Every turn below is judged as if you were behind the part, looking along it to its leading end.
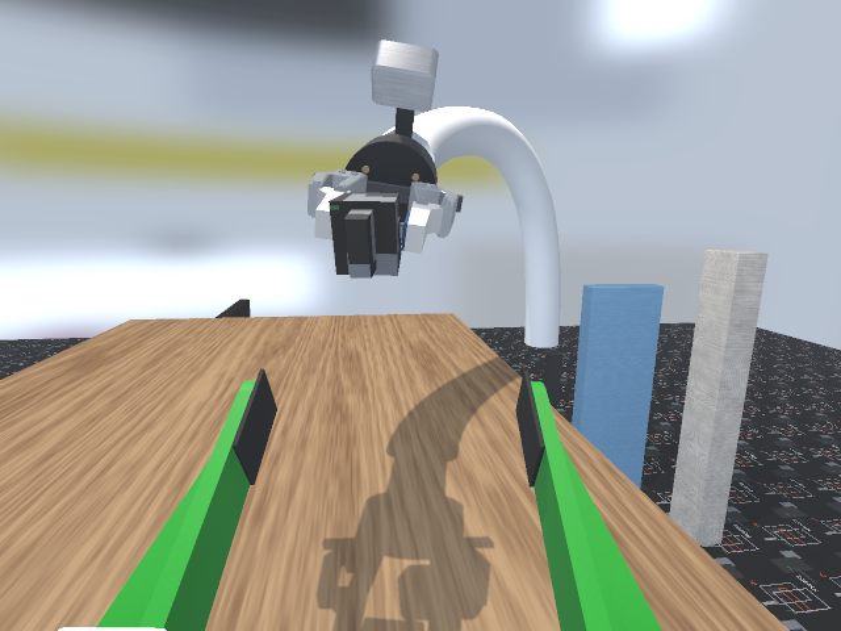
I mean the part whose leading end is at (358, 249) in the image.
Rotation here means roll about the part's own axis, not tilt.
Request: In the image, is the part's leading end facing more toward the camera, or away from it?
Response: Toward
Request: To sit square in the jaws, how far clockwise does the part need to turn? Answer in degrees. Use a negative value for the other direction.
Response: -9
